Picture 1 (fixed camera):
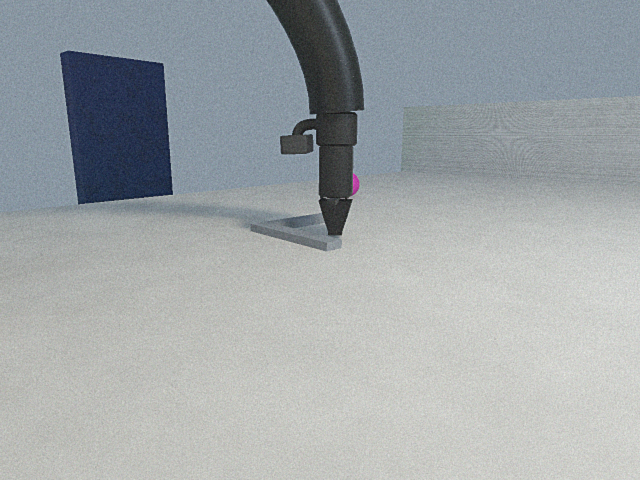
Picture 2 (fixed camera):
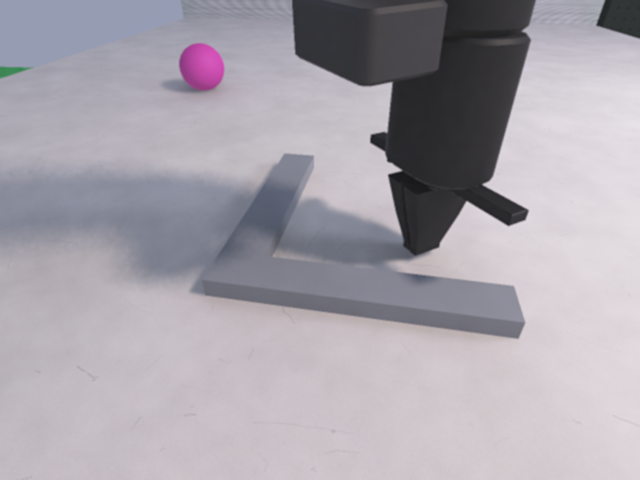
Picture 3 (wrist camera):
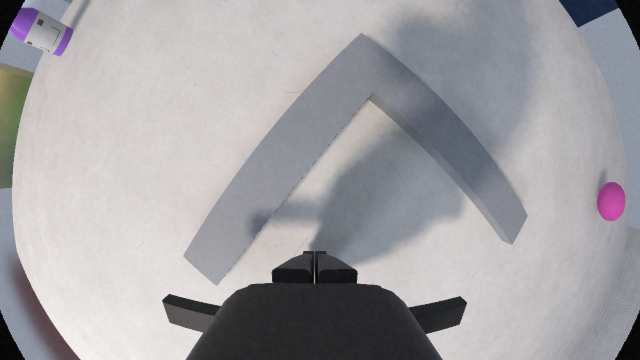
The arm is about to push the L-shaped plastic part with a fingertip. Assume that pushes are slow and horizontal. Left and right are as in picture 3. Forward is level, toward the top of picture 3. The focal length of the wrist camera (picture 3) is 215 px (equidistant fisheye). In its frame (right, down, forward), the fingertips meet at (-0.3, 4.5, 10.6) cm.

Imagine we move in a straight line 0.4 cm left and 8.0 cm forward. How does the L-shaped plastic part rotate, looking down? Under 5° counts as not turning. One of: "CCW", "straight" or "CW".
CW

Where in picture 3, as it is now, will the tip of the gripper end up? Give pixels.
(306, 110)

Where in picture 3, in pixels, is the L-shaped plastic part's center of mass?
(384, 160)
